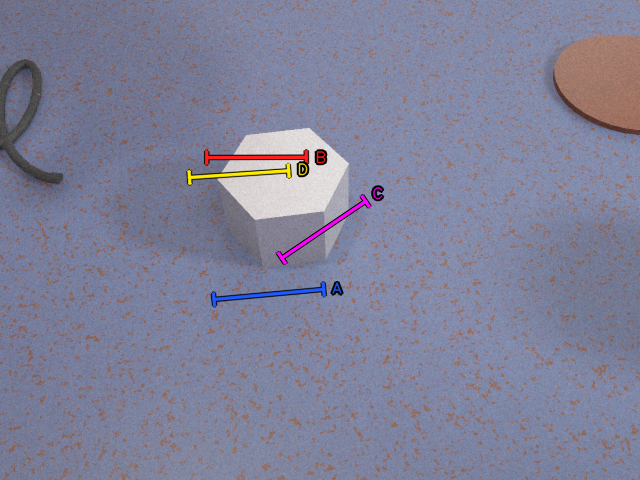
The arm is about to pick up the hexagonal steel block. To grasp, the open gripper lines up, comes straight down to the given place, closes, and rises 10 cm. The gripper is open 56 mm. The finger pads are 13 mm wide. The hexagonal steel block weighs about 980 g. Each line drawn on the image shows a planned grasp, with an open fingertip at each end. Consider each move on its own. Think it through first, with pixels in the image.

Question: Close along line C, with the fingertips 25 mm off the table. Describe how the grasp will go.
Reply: Open fingertips: (281, 258) and (365, 201)
Way in: clear.
The fingers overlap it by 17 mm from their tips.
They meet a corner or a slope.
That's too steep for friction to hold.
Answer: It slips out as the fingers close.

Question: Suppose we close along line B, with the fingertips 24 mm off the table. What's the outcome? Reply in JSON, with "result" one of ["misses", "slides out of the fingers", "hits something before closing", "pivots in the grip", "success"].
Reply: Open fingertips: (206, 157) and (306, 157)
Way in: a finger hits the hexagonal steel block at (305, 129).
Answer: {"result": "hits something before closing"}
